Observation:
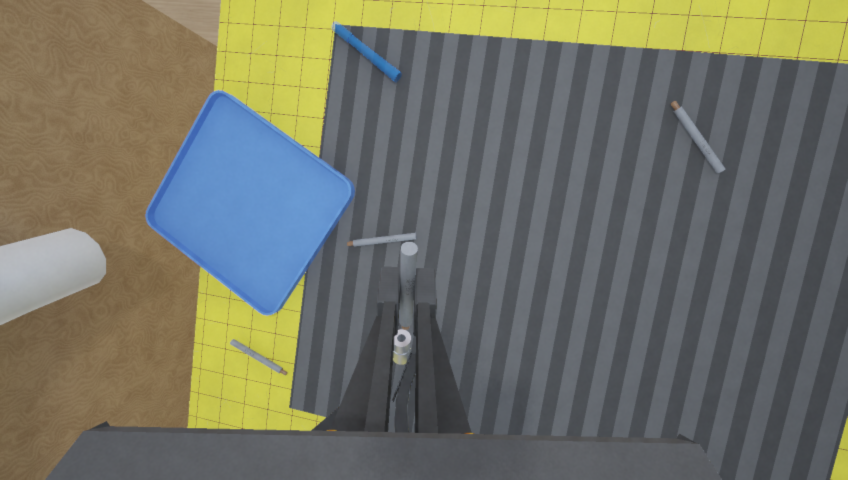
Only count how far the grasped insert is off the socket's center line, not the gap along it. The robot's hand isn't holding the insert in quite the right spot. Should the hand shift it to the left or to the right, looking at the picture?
It should shift it to the left.

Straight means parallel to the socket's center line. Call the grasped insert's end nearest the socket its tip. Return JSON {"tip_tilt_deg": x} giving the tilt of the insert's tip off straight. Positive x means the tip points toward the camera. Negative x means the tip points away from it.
{"tip_tilt_deg": -6}

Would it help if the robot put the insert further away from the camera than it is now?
No
